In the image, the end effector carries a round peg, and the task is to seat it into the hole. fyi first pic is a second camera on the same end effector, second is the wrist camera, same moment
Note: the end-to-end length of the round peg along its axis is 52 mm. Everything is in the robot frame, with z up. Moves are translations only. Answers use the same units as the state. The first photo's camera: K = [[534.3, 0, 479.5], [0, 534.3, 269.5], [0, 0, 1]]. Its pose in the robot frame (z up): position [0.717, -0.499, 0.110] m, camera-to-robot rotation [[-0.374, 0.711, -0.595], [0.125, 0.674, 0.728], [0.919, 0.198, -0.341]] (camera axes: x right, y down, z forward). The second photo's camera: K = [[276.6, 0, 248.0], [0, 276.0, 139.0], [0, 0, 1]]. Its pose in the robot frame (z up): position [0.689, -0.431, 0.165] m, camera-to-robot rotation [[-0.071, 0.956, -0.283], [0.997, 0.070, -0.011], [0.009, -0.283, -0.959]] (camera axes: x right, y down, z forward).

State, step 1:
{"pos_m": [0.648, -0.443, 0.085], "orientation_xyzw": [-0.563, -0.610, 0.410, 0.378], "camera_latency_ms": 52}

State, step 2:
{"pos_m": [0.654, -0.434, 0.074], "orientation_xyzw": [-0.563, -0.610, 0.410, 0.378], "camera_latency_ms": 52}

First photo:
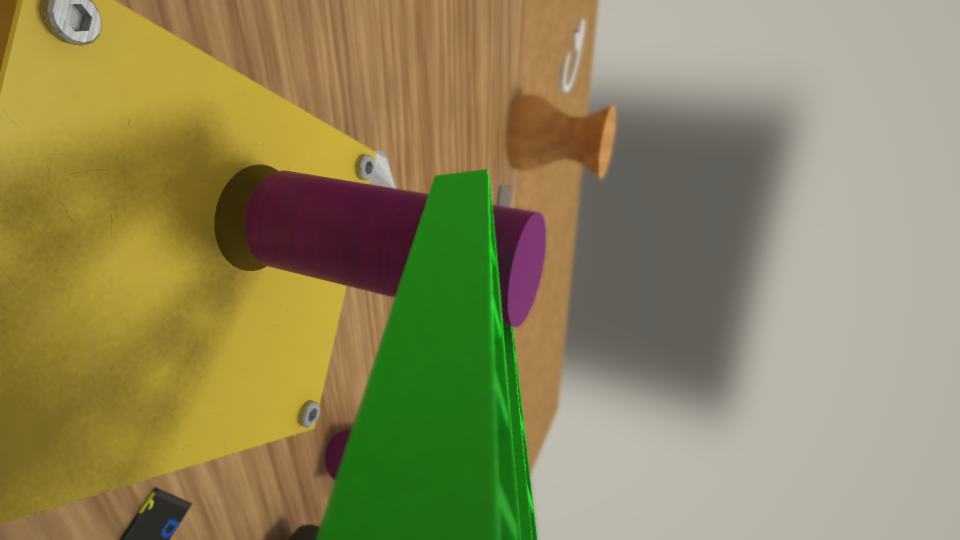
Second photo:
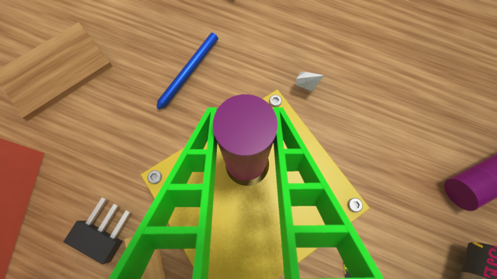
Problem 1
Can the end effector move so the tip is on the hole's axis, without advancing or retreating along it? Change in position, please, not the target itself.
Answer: [0.000, 0.001, 0.000]

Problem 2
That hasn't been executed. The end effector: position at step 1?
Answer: [0.648, -0.443, 0.085]
